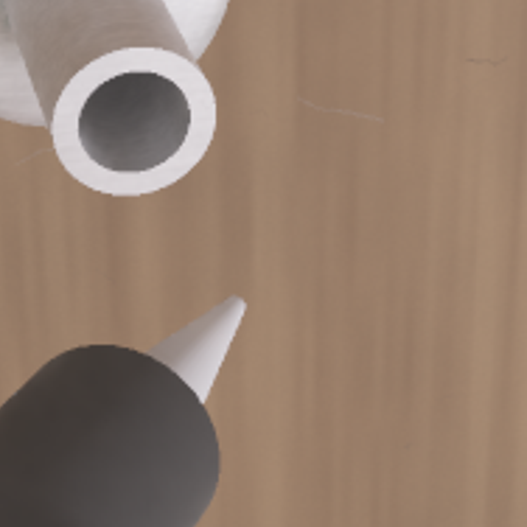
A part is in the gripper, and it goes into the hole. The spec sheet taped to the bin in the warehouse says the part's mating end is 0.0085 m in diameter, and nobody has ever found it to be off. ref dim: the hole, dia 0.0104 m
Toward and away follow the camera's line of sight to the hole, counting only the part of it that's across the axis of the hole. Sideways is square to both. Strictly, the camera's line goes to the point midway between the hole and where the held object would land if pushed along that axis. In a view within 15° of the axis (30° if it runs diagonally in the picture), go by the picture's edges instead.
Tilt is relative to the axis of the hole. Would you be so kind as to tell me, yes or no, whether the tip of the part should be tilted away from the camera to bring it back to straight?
No

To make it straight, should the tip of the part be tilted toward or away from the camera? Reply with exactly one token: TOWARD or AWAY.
TOWARD

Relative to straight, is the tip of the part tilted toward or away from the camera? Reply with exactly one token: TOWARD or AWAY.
AWAY

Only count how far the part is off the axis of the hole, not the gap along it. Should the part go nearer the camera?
Yes

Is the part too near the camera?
No

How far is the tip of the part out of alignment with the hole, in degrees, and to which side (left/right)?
23 degrees, right

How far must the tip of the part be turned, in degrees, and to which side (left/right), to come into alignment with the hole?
23 degrees, left

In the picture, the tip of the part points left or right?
right

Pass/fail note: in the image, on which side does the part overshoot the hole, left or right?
Right

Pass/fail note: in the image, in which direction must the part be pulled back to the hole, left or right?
Left
